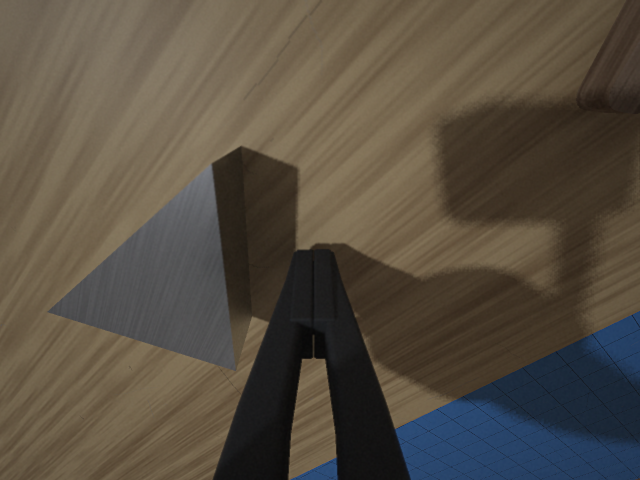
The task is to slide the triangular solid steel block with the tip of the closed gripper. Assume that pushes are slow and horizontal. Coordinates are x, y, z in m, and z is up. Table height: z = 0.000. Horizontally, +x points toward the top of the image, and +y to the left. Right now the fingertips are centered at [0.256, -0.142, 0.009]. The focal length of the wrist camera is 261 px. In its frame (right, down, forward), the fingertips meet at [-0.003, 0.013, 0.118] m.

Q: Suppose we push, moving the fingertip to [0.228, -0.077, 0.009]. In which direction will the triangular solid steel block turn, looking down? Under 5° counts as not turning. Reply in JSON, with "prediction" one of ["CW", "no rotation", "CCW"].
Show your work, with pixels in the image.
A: The push goes from [314, 268] to [182, 316].
In the image, it goes mostly left.
The center of mass is at [185, 271]. Projected to the push's height, it's at [192, 262].
The push's line passes below the center of mass.
Pushing left, below the center of mass, turns it clockwise.
Answer: {"prediction": "CW"}
